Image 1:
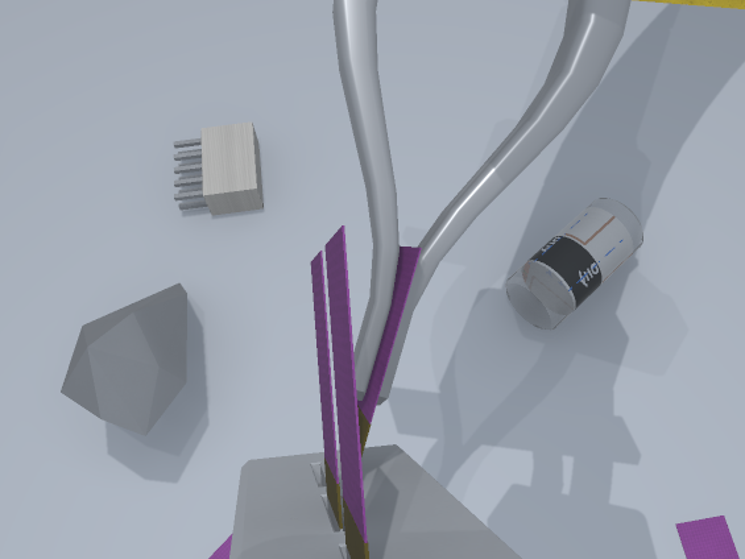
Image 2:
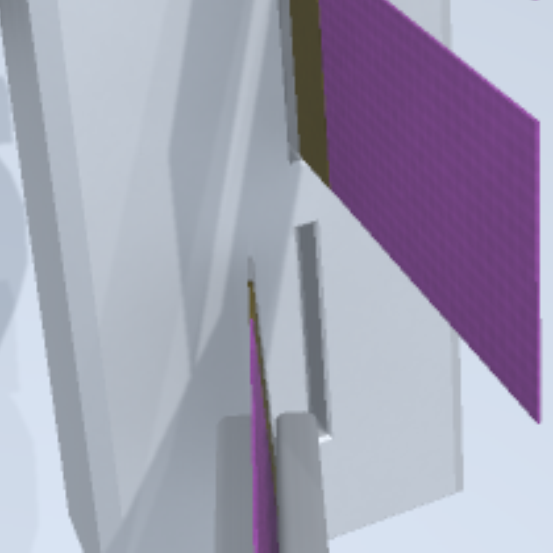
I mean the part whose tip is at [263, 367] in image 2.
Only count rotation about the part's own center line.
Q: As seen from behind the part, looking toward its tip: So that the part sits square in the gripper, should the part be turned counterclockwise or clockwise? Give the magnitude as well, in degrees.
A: Clockwise, 4 deg
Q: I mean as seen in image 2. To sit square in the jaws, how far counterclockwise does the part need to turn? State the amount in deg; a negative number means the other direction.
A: -4
